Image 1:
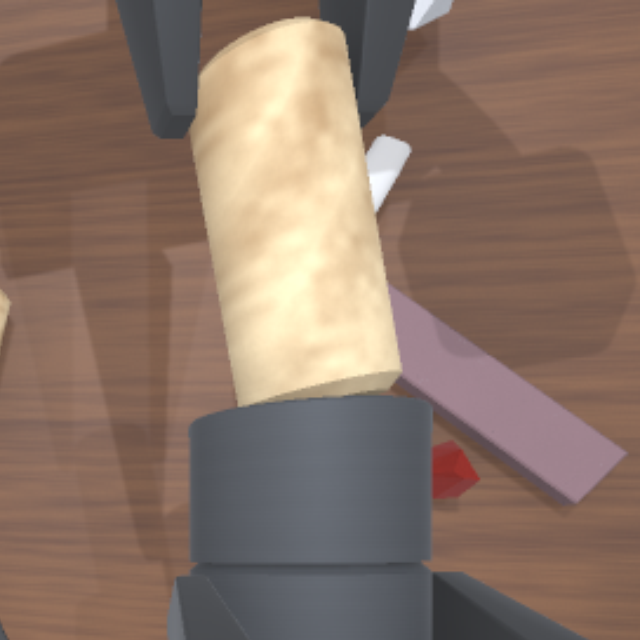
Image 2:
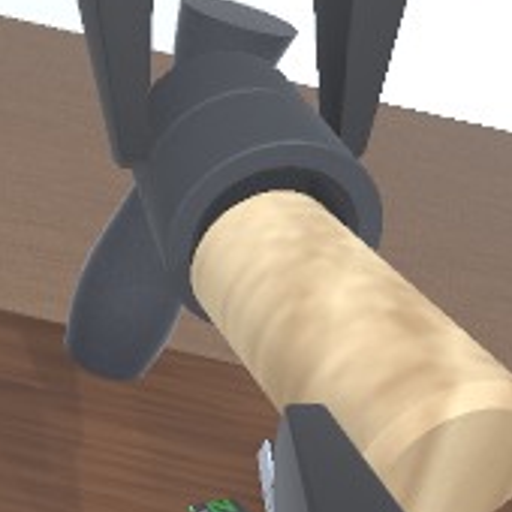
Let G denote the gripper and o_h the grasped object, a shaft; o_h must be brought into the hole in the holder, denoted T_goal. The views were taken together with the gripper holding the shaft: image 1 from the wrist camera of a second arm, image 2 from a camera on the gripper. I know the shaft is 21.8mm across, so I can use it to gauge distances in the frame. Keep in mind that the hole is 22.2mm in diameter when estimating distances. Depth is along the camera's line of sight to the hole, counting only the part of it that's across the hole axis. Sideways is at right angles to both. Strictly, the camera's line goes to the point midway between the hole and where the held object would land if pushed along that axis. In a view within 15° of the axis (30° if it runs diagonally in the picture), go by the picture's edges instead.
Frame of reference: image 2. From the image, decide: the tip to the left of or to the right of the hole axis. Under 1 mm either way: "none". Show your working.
Tip at (256, 253), hole at (273, 244)
Gap along the axis ≈ 1.7 mm
Pushed straight in, it lands at (253, 248)
Its miss has a component of 19.0 px to the left
Scale that way ≈ 7.08 px/mm
Offset = 19.0 / 7.08 = 2.7 mm
=> left
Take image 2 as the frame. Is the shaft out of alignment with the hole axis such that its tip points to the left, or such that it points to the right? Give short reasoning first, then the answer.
Tip at (256, 253)
50 mm back along its center line: (454, 471)
If it were straight, that would be at (374, 477)
The difference has a component of 74.7 px to the right
At about 10.18 px/mm, that's 74.7 / 10.18 = 7.3 mm
Its back end leans asin(7.3 / 50) = 8° that way, so its tip points to the left
=> left
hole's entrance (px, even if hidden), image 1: (302, 417)
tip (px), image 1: (319, 406)
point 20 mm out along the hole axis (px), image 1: (302, 280)
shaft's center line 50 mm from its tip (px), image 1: (260, 68)
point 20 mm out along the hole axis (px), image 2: (312, 314)
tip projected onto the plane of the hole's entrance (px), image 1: (319, 417)
